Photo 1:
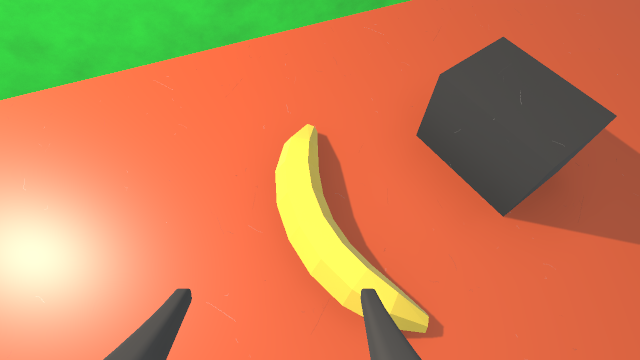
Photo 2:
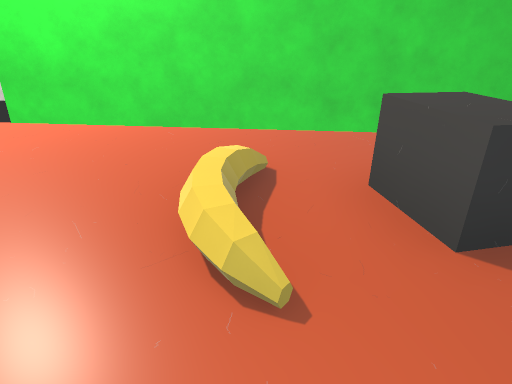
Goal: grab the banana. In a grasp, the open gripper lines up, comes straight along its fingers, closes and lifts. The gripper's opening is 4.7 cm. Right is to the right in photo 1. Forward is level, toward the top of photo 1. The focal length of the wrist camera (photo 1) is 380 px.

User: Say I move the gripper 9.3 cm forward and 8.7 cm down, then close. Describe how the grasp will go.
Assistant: It's held firmly, and lifts cleanly.

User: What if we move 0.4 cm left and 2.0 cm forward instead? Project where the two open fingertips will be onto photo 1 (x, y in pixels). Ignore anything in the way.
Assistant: [190, 228] and [345, 228]

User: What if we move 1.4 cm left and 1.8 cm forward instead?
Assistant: [154, 232] and [310, 233]

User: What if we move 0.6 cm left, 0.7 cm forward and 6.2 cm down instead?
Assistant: [220, 312] and [330, 312]

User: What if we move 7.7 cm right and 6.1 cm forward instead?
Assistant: [435, 123] and [563, 124]
